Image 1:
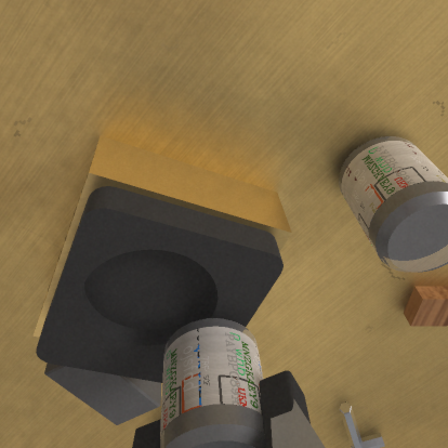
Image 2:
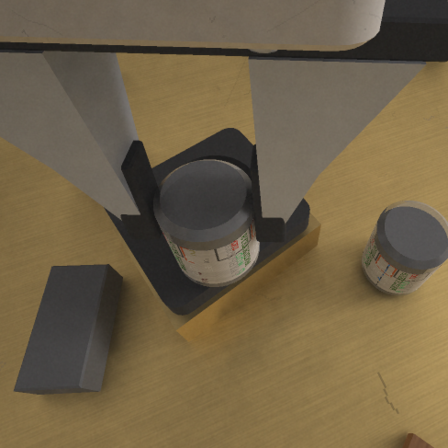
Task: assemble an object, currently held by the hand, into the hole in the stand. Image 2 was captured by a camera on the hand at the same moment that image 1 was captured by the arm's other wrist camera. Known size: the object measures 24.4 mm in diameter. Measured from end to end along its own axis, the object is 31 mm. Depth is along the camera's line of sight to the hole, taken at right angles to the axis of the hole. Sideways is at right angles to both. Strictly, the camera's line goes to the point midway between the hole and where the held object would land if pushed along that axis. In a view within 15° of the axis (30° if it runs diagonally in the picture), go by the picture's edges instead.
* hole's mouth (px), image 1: (150, 301)
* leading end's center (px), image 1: (210, 346)
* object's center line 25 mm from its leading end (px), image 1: (217, 443)
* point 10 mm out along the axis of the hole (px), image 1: (148, 335)
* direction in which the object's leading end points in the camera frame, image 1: [-0.07, -0.44, 0.89]
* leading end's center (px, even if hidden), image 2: (219, 251)
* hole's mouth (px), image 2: (210, 194)
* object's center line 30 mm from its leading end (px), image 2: (203, 194)
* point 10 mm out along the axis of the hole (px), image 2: (205, 177)
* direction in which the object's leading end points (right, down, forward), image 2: [-0.04, 0.57, 0.82]
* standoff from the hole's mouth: 1.8 mm
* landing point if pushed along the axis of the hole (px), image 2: (220, 253)
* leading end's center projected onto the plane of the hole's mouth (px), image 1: (210, 340)
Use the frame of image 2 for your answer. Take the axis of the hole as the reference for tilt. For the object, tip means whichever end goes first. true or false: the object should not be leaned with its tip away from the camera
false
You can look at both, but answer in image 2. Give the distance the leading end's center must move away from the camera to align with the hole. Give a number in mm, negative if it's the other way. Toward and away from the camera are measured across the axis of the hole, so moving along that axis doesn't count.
21.9
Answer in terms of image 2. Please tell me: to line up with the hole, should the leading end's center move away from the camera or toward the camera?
away
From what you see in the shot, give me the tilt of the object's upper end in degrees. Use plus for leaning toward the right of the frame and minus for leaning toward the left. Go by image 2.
2°
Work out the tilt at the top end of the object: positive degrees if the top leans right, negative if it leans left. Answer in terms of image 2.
+2°
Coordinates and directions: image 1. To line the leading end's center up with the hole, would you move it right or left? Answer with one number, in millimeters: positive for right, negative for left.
-15.2
